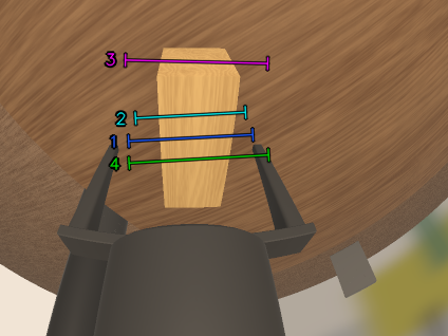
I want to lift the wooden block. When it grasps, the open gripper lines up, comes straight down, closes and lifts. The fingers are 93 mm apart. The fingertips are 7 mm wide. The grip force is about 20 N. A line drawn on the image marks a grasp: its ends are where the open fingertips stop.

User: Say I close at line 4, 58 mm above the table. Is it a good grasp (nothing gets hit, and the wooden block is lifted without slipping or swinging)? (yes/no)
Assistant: no
